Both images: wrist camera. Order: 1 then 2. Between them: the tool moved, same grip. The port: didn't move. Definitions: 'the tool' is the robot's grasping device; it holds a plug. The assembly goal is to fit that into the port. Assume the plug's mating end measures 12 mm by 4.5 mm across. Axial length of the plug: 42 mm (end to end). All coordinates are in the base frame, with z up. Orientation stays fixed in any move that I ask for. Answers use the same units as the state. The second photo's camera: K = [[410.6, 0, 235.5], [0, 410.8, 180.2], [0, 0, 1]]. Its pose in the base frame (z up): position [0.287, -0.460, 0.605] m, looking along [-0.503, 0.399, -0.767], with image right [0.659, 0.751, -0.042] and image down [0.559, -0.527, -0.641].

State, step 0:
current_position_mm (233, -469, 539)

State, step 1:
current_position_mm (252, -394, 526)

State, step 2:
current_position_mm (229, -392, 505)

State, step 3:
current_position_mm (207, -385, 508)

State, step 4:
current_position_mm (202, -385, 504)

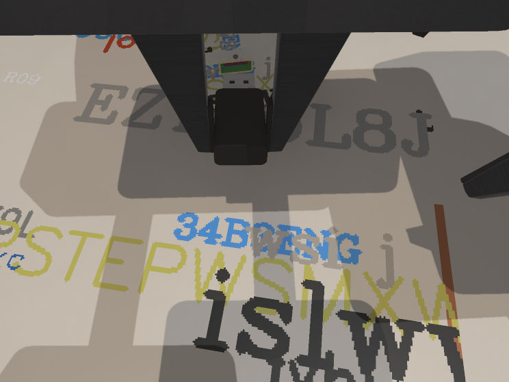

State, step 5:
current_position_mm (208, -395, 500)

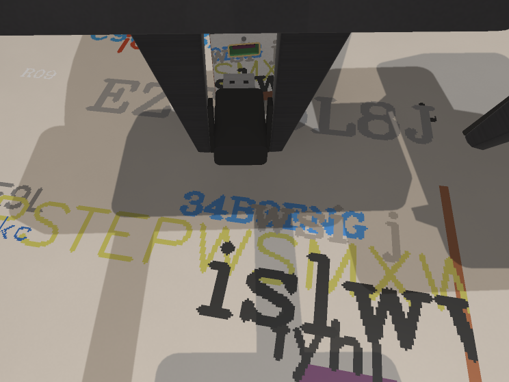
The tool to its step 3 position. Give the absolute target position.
(207, -385, 508)
